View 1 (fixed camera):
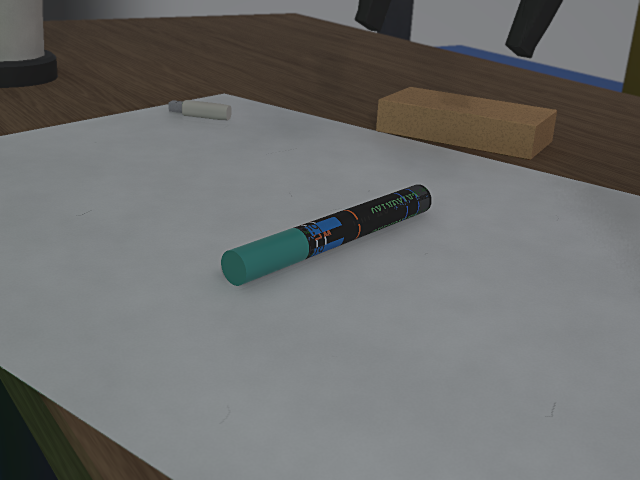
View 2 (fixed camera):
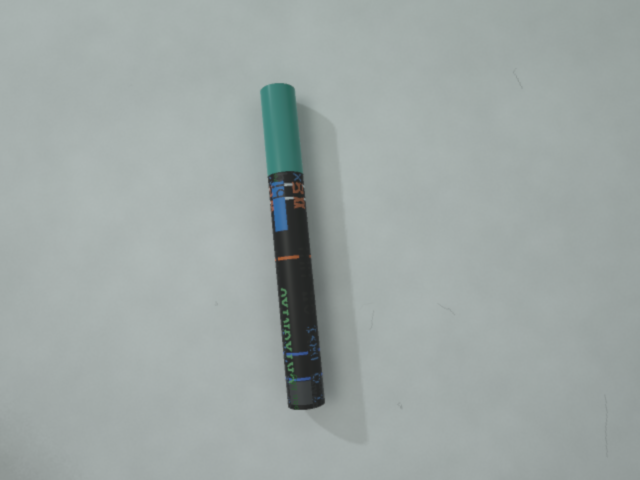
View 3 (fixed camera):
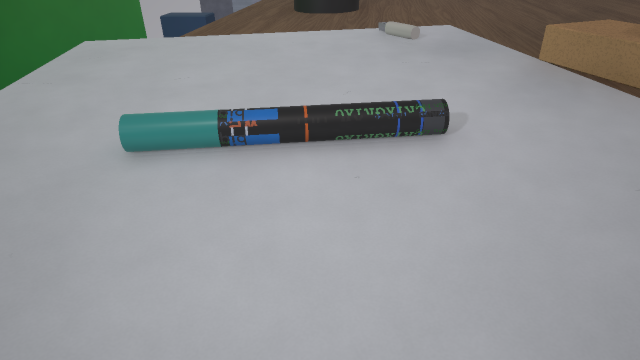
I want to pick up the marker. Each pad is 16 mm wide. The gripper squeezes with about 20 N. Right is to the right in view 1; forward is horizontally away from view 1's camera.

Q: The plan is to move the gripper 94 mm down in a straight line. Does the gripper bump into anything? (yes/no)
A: yes
